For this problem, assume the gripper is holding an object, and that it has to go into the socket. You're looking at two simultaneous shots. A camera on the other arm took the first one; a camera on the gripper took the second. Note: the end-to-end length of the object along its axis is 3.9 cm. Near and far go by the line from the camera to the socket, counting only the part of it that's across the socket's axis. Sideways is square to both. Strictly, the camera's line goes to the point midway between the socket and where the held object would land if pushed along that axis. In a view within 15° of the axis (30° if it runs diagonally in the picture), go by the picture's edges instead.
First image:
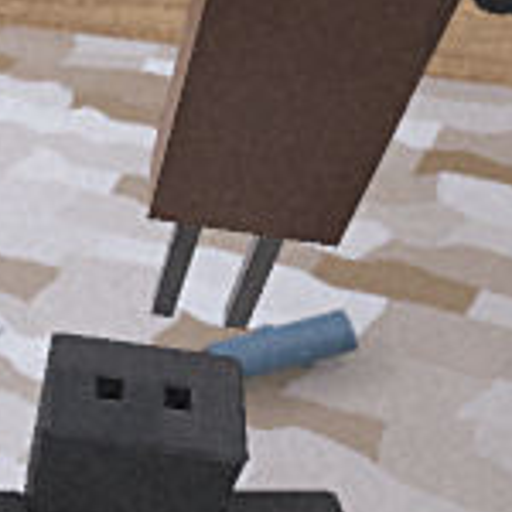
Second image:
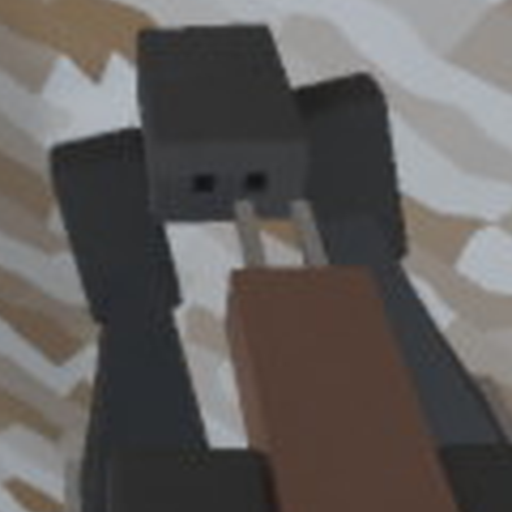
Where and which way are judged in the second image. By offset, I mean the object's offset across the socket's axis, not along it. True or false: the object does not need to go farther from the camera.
False
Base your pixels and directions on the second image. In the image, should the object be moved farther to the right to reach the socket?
No
